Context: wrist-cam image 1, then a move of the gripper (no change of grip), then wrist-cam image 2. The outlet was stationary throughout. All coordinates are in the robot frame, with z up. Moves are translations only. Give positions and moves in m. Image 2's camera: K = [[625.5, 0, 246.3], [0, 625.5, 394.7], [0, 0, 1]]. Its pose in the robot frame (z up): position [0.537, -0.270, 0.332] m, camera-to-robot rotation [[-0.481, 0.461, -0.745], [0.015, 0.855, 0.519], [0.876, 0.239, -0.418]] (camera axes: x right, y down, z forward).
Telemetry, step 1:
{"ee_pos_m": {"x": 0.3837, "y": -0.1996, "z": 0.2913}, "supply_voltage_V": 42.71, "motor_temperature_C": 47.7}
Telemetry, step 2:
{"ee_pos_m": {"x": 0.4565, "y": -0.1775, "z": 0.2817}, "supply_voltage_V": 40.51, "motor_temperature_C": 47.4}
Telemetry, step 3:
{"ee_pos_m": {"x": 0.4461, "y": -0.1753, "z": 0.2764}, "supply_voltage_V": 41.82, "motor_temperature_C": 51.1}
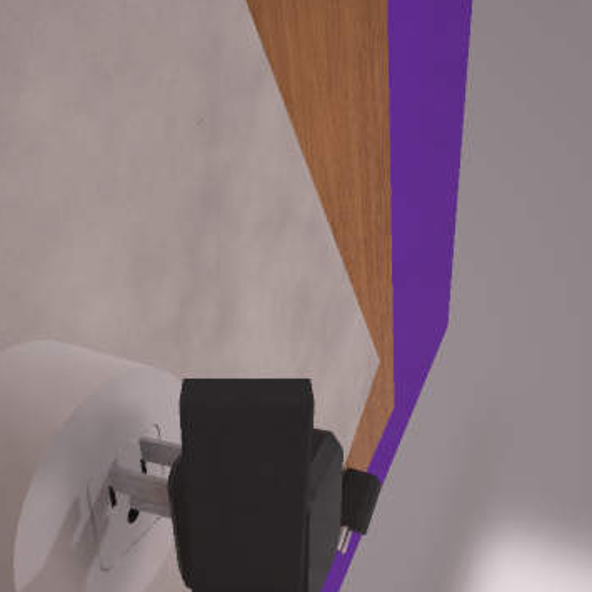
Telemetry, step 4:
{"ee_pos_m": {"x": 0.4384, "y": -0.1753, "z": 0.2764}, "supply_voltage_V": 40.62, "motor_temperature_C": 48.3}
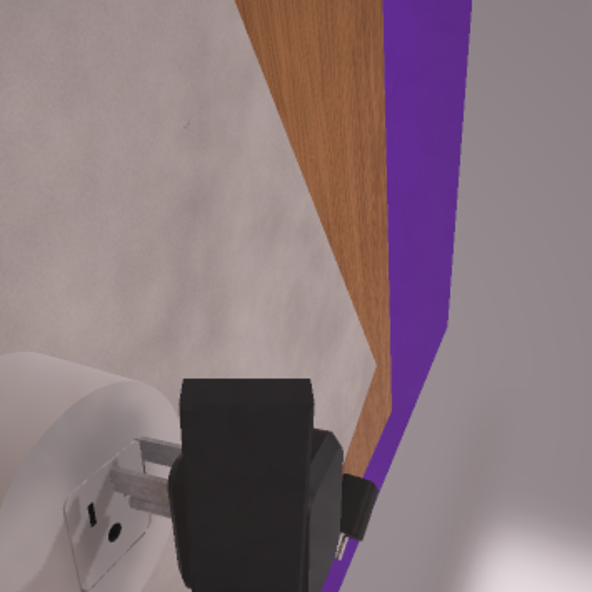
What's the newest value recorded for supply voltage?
40.62 V
